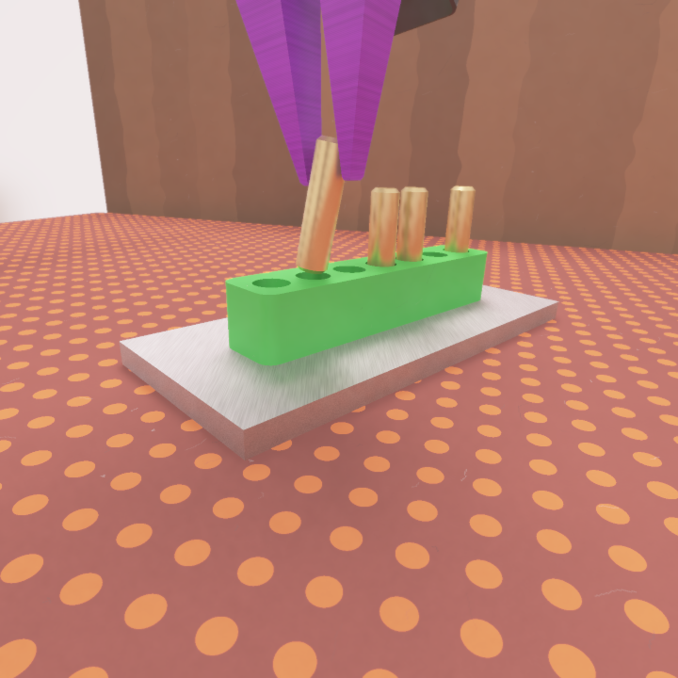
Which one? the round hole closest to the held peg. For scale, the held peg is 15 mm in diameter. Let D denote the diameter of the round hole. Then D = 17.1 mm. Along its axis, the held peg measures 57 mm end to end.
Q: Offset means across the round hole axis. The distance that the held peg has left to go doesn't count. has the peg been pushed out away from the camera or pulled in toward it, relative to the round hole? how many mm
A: pulled in toward the camera, 6 mm
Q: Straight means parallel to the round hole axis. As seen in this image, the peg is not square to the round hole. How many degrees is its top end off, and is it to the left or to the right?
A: 9 degrees, to the right
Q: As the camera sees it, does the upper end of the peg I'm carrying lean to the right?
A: Yes
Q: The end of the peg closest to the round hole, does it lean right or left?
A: It leans left.
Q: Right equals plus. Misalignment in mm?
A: -1 mm
